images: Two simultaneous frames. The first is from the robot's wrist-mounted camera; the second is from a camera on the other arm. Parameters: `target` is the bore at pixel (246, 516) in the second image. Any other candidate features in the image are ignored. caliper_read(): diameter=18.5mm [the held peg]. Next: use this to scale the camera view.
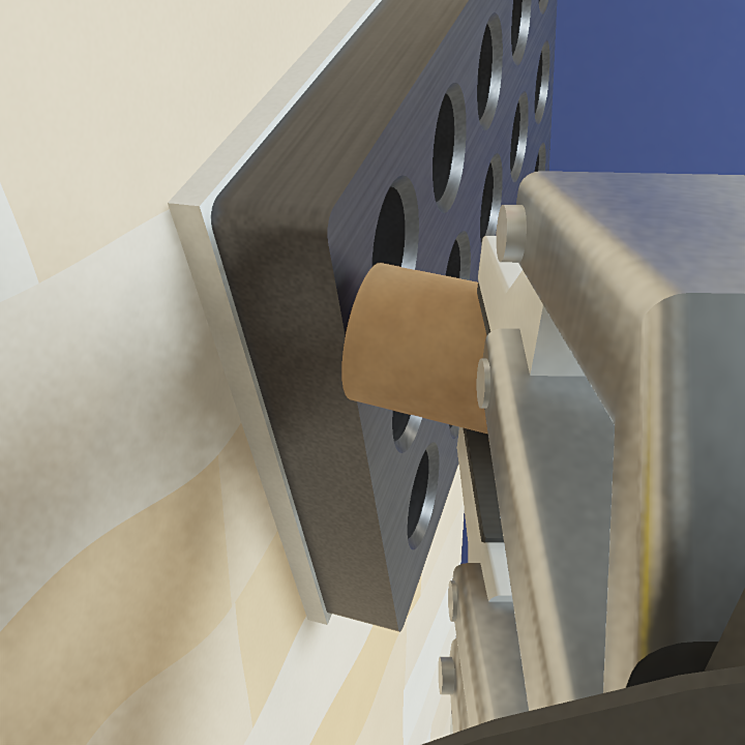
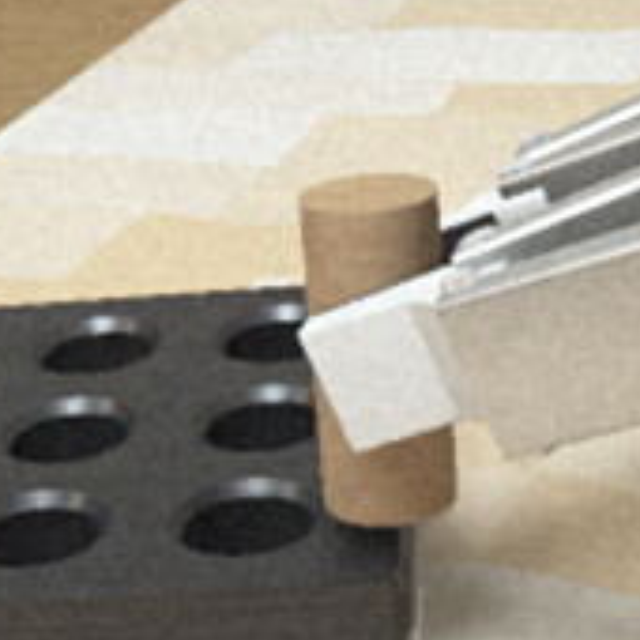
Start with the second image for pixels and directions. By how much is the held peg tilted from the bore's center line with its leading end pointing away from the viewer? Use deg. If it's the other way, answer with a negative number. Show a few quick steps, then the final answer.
If it were straight, the held peg would be seen about 61° from end-on
It's seen about 66° from end-on
Its back end leans 66 - 61 = 5° away from the viewer, so its leading end points toward the viewer
Answer: -5
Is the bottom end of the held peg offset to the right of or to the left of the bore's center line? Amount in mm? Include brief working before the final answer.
Leading end at (391, 497), bore at (246, 516)
Gap along the axis ≈ 2.8 mm
Pushed straight in, it lands at (393, 515)
Its miss has a component of 145.5 px to the right
Scale that way ≈ 7.11 px/mm
Offset = 145.5 / 7.11 = 20.5 mm
Answer: Right, 20.5 mm
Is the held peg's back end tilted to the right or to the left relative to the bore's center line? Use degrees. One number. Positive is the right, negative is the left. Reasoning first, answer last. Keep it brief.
Leading end at (391, 497)
30 mm back along its center line: (375, 293)
If it were straight, that would be at (372, 301)
The difference has a component of 4.4 px to the right
At about 7.5 px/mm, that's 4.4 / 7.5 = 0.6 mm
Its back end leans asin(0.6 / 30) = 1° that way, so its leading end points to the left
Answer: 1
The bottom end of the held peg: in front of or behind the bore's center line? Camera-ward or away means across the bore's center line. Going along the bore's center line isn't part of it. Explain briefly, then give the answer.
The second image: leading end at (391, 497), bore at (246, 516)
The first image: leading end at (367, 332), bore at (397, 250)
Let g be the gap along the axis, d the offset away from the second image's camera, and s the offset to the right in the second image
s ≈ 20.5 mm
In the second image it looks 0.0 mm out along the axis: 0.88 g + 0.48 d - 0.02 s = 0.0
In the first image it looks 11.1 mm across the axis (down is positive): 0.72 d + 0.69 s = 11.1
Solving: g = 2.8 mm, d = -4.2 mm
Answer: In front
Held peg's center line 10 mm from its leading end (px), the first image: (439, 348)
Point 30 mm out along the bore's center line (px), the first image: (598, 273)
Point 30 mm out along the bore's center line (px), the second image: (222, 324)
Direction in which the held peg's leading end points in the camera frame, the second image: [0.10, 0.92, 0.38]
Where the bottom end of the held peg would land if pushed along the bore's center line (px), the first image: (347, 329)
